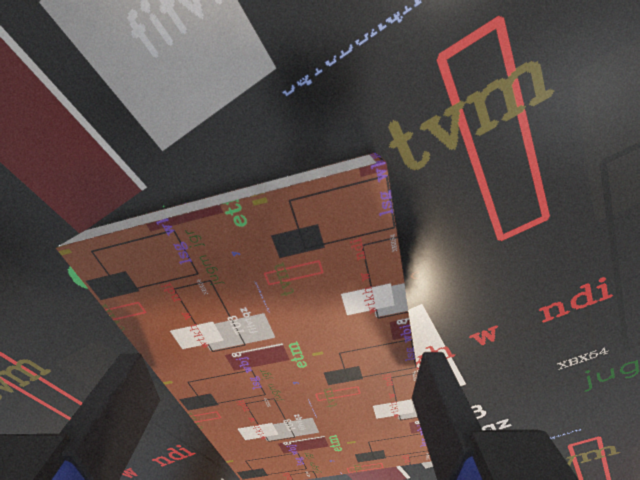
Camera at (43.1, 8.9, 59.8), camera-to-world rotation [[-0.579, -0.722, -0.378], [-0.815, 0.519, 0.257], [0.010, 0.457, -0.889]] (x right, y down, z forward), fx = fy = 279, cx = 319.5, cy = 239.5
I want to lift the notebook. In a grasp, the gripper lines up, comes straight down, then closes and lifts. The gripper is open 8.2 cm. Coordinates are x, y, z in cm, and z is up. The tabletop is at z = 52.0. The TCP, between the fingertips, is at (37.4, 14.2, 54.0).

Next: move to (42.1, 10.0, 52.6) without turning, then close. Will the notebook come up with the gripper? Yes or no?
No

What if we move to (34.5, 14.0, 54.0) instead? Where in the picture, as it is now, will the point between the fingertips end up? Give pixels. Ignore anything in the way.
(343, 418)

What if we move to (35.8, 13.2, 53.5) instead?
(338, 375)

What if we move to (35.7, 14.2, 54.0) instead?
(316, 403)

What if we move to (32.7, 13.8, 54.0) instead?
(372, 441)

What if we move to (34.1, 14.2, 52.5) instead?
(339, 387)
